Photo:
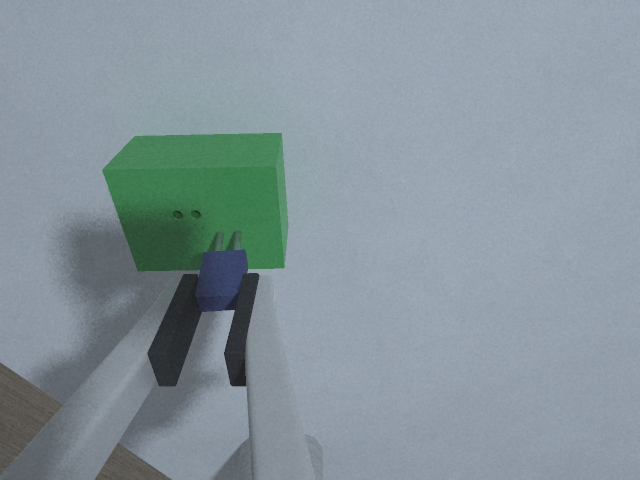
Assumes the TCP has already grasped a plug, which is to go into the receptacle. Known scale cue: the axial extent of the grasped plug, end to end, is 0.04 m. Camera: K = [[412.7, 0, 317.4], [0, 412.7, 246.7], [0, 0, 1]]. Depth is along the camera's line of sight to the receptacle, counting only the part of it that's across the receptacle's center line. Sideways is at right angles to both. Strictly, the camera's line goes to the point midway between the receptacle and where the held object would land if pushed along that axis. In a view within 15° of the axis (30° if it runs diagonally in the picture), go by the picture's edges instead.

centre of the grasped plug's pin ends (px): (229, 233)
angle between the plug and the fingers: 9.7°
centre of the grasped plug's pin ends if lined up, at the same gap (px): (184, 219)
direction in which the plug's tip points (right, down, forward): [-0.07, -0.67, 0.74]
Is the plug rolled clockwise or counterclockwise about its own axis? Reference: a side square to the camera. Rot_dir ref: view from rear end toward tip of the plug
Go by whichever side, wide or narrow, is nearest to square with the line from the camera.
counterclockwise
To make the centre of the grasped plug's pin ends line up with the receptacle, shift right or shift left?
left
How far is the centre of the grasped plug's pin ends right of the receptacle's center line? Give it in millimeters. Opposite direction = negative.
+20.0
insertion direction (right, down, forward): [-0.01, -0.58, 0.81]
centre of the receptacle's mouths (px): (186, 215)
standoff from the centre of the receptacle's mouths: 3.3 mm
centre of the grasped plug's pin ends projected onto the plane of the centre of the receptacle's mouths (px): (230, 229)
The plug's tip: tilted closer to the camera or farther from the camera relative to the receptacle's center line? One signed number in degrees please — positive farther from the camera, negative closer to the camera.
-4.5
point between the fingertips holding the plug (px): (224, 289)
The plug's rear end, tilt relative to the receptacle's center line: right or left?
right
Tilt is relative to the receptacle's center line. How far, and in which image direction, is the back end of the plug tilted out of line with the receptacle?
6.2° to the right
